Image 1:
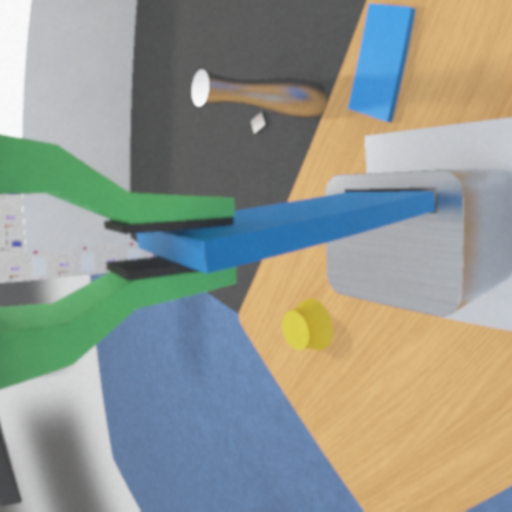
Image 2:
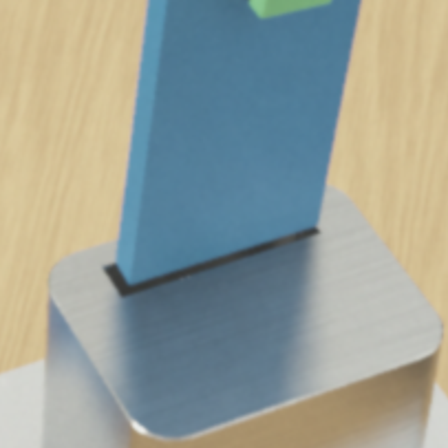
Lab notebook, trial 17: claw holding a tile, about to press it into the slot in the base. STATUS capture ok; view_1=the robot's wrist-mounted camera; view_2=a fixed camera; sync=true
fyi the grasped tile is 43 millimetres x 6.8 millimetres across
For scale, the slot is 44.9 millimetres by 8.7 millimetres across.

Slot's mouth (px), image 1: (386, 200)
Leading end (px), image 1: (386, 200)
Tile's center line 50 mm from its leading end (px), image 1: (287, 222)
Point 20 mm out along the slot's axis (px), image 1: (353, 203)
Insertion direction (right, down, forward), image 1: [0.85, -0.03, 0.53]
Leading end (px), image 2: (217, 243)
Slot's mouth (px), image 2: (212, 249)
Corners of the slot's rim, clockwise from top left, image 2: (103, 267), (299, 204), (319, 232), (122, 296)
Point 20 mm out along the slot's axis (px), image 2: (218, 178)
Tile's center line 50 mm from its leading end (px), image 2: (245, 69)
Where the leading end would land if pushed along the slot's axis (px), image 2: (217, 248)
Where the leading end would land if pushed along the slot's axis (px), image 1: (389, 200)
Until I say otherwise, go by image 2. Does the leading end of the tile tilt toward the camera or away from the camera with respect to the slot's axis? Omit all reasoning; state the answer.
Away
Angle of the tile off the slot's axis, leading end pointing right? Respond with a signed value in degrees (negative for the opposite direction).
-2
